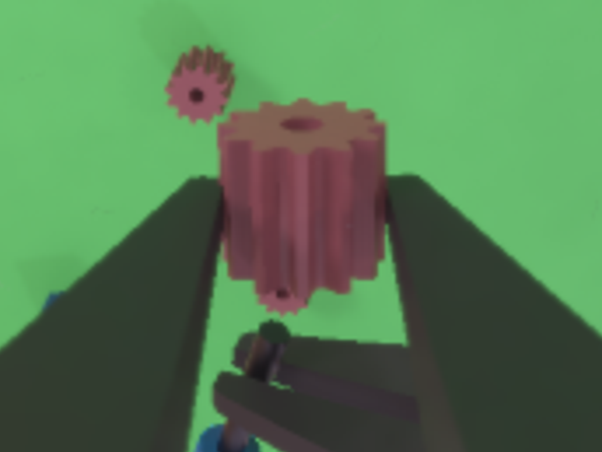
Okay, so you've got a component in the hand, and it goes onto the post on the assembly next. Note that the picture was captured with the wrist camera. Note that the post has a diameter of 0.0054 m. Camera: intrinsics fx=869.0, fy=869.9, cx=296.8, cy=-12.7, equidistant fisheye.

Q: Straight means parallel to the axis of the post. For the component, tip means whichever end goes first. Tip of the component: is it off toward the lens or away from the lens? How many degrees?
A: Toward the lens, 12°
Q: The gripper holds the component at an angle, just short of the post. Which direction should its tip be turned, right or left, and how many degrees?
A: Left, 18 degrees
